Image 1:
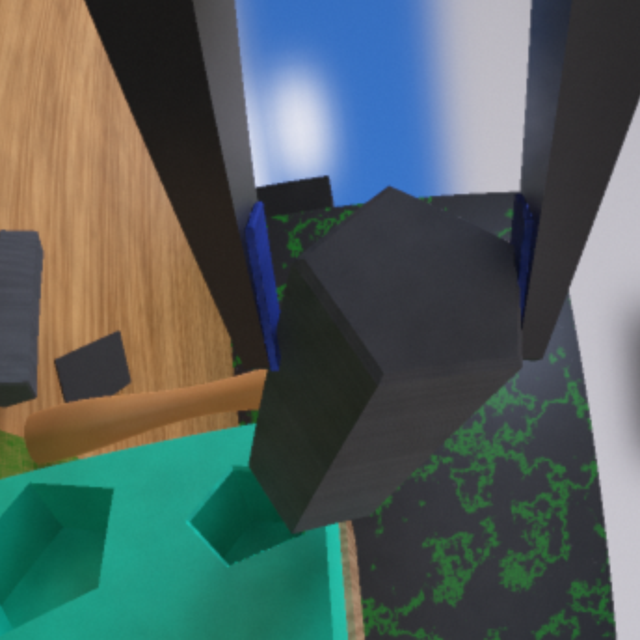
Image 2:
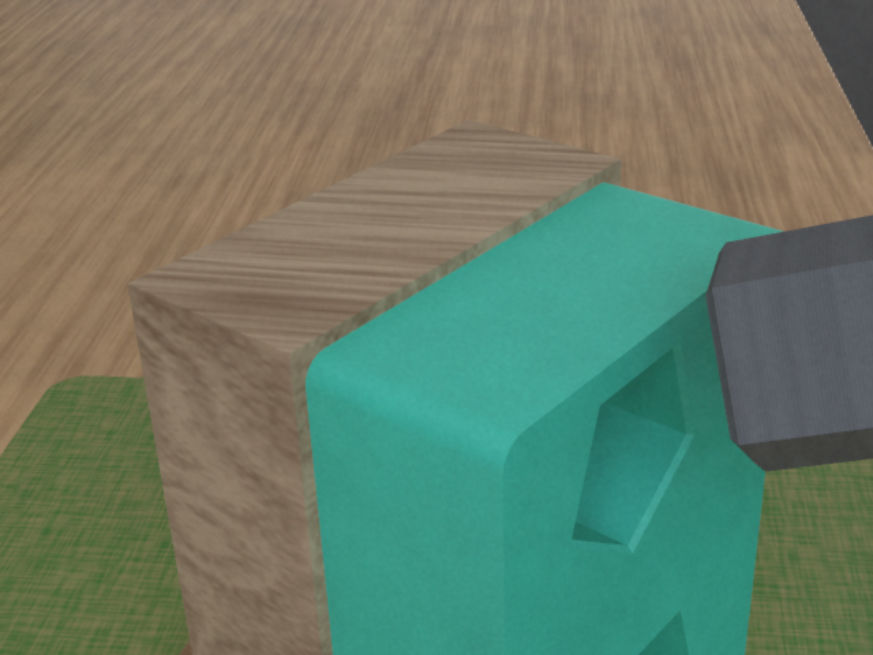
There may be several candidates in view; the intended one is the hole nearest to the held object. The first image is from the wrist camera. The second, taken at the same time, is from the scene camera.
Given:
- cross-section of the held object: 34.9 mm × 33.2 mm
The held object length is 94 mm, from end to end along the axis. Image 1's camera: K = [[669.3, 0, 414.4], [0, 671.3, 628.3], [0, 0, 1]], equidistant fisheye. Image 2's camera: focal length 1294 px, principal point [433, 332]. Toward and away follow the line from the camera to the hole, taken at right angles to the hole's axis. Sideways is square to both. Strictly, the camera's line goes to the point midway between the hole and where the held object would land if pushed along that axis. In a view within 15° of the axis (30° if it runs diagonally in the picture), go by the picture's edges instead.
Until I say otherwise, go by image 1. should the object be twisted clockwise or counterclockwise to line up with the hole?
counterclockwise
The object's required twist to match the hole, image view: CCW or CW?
CCW
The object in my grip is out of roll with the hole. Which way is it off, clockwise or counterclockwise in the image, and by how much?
Clockwise, by 6°.
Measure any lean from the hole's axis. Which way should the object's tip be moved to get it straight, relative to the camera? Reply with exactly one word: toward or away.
toward
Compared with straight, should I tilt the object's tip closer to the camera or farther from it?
Closer to the camera.
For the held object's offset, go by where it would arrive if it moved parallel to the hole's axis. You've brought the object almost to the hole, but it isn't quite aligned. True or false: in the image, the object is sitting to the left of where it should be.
False
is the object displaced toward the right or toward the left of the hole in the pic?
toward the right
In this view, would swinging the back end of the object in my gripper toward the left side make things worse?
No
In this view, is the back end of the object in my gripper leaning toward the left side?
No
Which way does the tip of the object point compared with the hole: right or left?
Left
